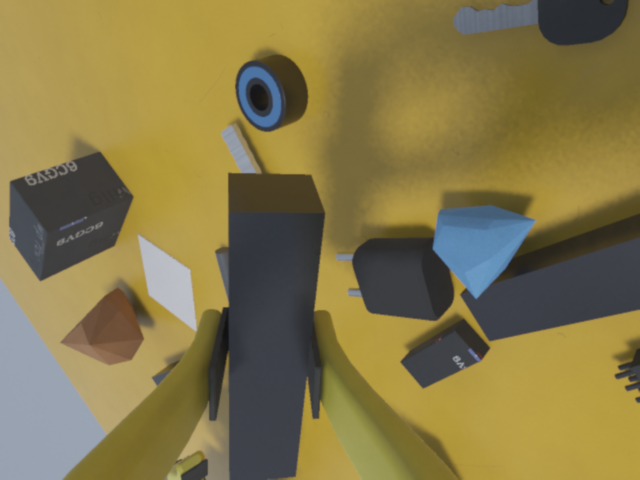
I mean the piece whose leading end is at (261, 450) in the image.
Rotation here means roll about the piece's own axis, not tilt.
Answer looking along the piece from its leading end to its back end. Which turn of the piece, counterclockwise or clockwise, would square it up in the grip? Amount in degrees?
5° counterclockwise
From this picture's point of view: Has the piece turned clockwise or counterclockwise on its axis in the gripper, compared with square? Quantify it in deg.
5° counterclockwise
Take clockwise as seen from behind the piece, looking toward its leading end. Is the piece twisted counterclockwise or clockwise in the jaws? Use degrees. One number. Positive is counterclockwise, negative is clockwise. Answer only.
+5
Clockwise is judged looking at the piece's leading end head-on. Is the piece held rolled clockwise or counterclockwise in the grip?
clockwise
